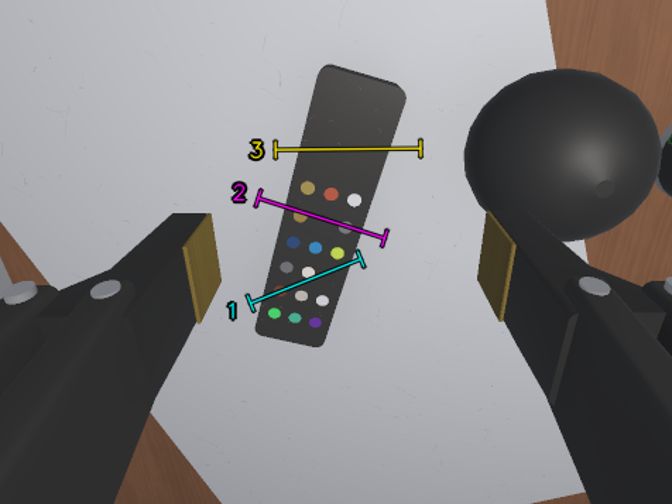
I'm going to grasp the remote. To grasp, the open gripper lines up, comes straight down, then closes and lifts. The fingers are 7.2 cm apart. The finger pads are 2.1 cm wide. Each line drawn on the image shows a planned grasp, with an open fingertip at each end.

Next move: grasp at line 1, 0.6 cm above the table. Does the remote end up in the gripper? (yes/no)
no
